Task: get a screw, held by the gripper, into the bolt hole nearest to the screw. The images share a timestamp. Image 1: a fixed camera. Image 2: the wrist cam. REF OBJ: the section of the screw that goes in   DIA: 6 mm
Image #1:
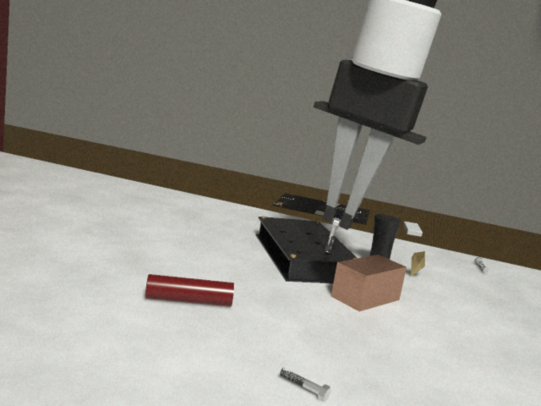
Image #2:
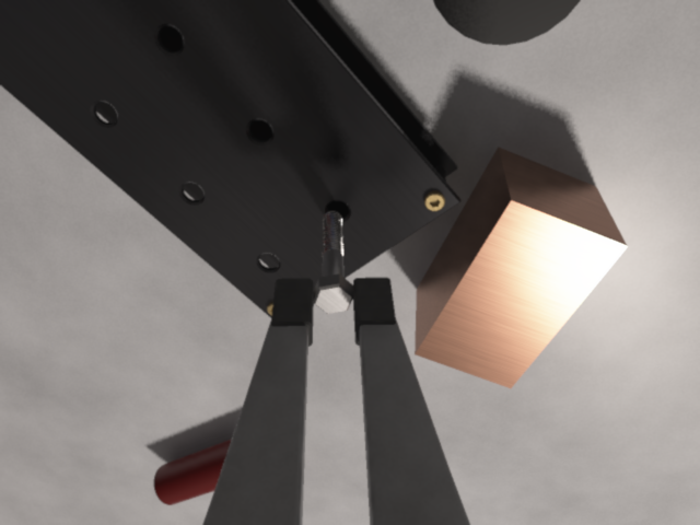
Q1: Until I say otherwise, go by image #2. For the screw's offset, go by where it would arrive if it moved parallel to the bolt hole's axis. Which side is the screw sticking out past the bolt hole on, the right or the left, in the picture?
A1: left
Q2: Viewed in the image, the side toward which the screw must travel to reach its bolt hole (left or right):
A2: Right
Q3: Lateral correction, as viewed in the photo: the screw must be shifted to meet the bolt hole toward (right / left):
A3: Right
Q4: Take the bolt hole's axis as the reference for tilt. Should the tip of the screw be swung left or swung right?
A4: It should be swung right.
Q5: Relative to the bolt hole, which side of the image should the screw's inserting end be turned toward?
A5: Right
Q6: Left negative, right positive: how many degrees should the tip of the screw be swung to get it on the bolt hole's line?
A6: 9°
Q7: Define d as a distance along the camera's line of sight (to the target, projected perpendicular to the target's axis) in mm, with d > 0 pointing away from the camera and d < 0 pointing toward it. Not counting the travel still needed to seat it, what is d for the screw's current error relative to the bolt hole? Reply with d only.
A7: 1.3
